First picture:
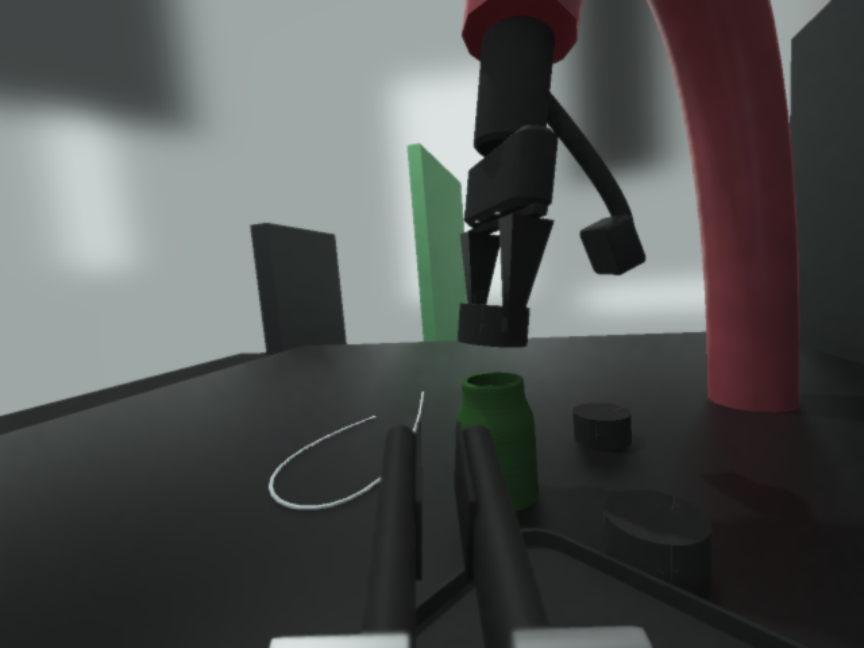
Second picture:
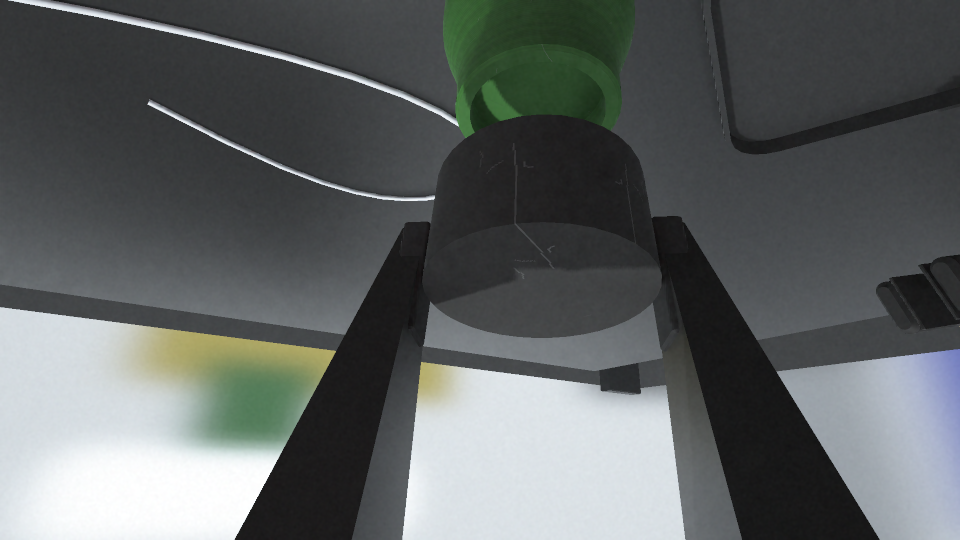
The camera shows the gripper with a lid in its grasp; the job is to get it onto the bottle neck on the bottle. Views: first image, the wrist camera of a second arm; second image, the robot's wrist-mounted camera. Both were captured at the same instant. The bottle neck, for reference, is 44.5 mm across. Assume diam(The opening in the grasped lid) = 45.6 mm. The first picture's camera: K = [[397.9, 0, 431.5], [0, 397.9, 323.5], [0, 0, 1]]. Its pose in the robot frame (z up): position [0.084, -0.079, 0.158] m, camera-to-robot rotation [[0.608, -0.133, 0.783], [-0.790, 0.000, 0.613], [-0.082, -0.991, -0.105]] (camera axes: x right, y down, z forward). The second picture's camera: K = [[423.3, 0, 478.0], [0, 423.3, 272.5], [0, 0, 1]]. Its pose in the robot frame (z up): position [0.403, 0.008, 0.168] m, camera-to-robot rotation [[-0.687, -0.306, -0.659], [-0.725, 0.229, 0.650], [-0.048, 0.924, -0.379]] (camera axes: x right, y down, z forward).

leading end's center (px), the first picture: [491, 343]
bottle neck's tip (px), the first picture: [492, 379]
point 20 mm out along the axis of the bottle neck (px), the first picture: [490, 351]
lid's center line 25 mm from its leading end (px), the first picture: [494, 307]
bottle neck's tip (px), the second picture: [536, 118]
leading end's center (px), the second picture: [536, 197]
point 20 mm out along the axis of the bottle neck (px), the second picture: [536, 179]
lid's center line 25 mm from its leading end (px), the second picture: [537, 286]
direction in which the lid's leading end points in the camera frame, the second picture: [0.07, -0.86, 0.51]
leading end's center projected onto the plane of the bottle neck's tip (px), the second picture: [536, 113]
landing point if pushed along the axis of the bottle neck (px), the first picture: [494, 378]
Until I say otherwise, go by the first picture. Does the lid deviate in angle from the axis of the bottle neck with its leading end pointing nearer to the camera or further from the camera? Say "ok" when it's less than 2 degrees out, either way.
nearer
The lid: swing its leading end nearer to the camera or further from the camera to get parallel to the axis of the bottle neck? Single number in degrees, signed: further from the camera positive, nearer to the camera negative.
3
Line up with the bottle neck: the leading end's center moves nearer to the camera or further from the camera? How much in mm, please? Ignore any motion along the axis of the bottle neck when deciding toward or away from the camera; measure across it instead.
nearer, 0.7 mm
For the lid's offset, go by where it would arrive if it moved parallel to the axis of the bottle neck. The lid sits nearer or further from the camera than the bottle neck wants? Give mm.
Further, 0.7 mm.
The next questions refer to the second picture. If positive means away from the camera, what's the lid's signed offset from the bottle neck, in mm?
-1.6 mm
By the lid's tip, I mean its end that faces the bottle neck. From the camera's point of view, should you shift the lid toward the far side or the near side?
The far side
